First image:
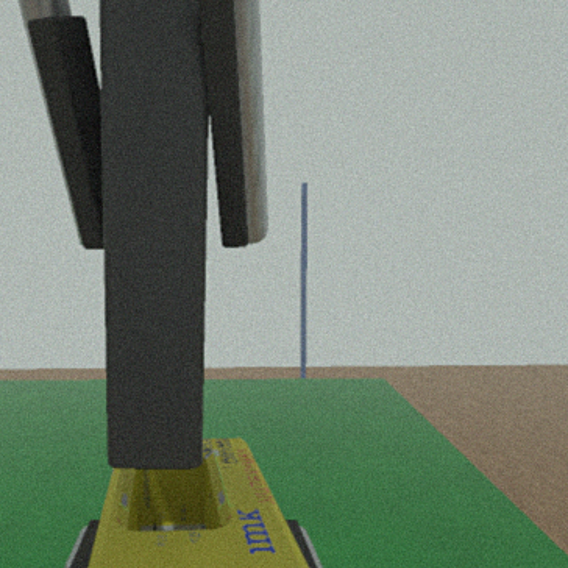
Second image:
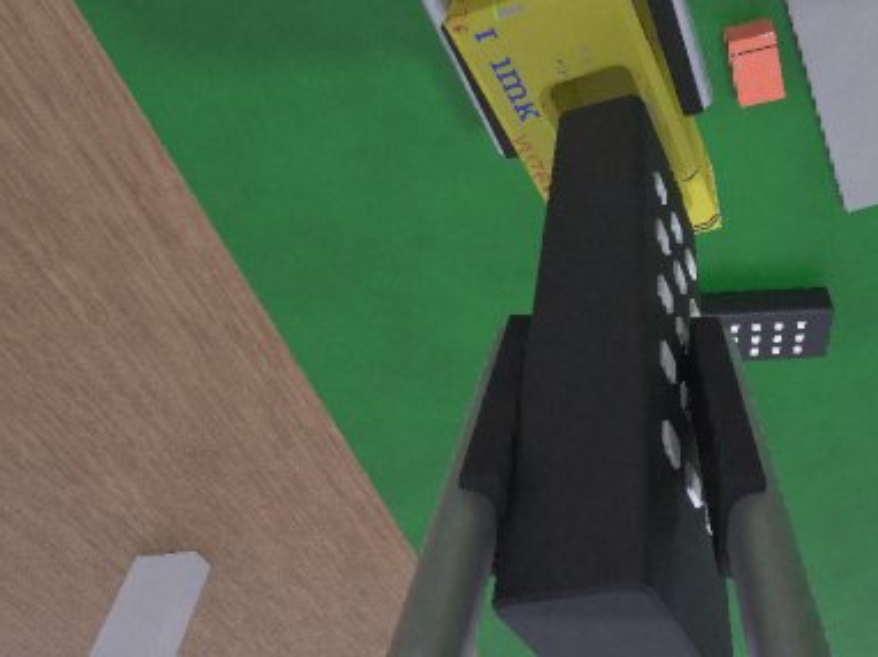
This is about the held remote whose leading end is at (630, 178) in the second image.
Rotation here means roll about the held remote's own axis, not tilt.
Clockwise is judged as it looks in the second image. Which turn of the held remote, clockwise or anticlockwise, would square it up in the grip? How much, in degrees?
Clockwise, 19.2°

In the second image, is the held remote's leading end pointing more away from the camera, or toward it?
Away

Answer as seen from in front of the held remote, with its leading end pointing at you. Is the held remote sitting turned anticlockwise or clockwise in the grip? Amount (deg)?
Clockwise, 19.2°

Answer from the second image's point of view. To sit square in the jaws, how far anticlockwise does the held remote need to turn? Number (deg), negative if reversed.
-19.2
